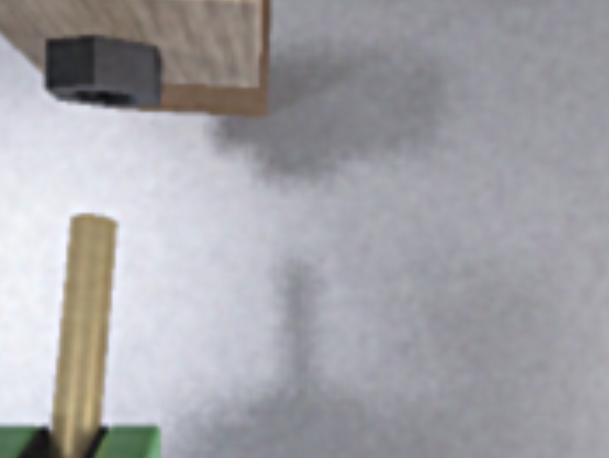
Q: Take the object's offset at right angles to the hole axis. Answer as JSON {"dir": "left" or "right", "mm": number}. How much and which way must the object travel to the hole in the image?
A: {"dir": "right", "mm": 1}

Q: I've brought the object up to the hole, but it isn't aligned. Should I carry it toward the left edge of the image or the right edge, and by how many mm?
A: The right edge, 1 mm

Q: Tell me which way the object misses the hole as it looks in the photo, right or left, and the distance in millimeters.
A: Left, 1 millimeter

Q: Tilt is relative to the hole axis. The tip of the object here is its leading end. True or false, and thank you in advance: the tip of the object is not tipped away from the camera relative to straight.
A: False

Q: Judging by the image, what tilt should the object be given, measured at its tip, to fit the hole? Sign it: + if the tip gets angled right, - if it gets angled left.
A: -3°

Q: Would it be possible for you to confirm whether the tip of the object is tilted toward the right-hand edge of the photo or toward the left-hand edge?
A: It is tilted toward the right-hand edge.

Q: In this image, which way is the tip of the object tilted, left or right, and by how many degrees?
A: Right, 3 degrees
